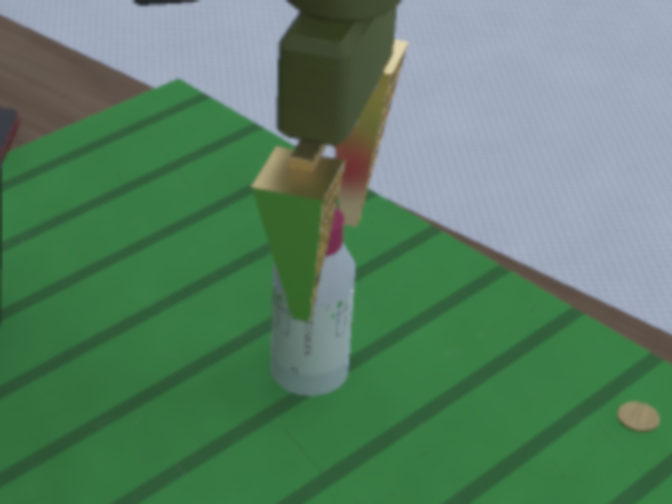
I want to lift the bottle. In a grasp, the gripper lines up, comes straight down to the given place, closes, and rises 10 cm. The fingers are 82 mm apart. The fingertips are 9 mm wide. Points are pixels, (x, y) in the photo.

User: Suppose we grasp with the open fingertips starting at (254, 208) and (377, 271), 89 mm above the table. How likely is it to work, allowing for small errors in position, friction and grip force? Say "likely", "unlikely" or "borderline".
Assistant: likely
